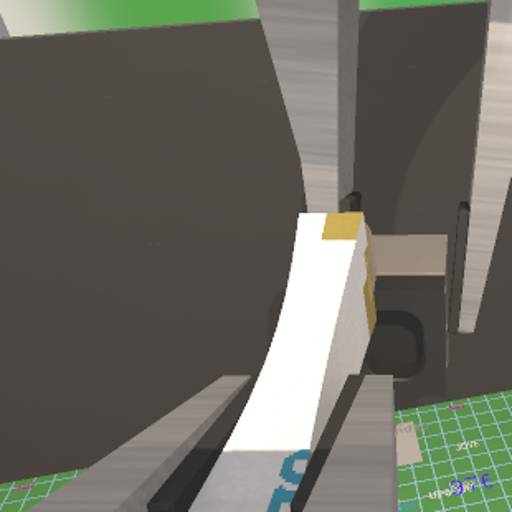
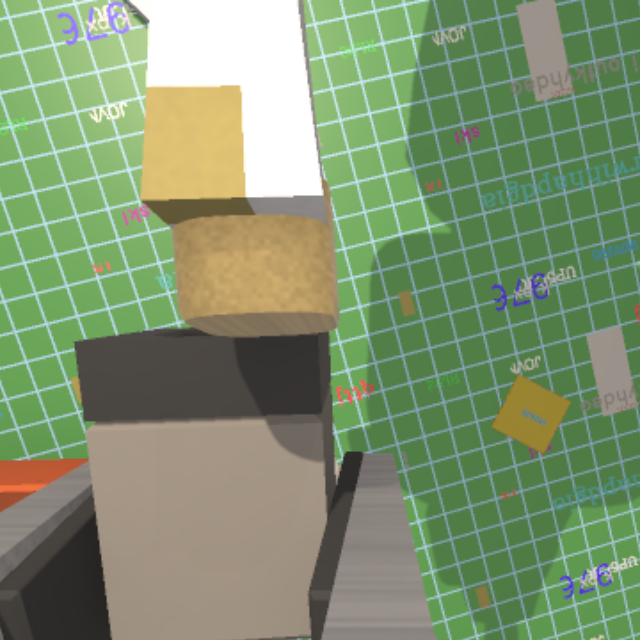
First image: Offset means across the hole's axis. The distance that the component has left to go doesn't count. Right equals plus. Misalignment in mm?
-13.8 mm
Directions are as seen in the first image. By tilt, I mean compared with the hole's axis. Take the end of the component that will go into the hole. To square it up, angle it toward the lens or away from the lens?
Away from the lens
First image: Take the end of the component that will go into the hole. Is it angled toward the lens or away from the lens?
Toward the lens
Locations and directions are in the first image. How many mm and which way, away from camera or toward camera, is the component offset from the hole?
17.6 mm toward the camera.
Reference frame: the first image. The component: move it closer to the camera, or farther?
Farther
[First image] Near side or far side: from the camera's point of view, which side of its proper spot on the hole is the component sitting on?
Near side
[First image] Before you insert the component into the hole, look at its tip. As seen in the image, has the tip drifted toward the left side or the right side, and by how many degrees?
The left side, 4 degrees
